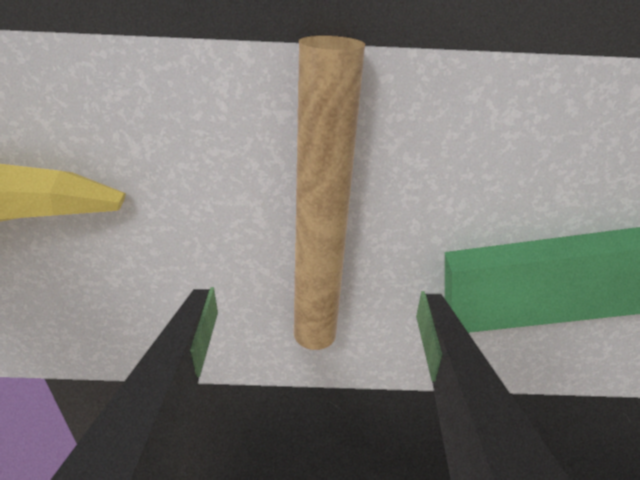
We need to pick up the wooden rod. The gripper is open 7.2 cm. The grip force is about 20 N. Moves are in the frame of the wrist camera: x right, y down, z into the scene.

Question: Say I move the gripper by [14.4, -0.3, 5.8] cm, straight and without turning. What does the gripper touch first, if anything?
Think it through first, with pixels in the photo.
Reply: Path of the gripper's tip: [317, 301] to [611, 278]
Height above the table: 5.7 cm to 0.7 cm
After 12.6 cm, a finger hits the bar at [489, 290].
Answer: The bar
